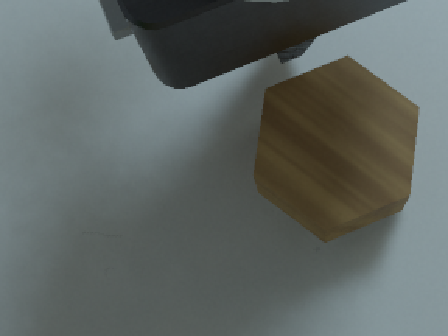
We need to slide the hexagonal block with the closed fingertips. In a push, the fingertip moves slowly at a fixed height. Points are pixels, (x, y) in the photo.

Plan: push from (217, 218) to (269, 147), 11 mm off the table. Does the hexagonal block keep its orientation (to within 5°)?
No

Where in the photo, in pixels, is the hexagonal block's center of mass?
(336, 151)
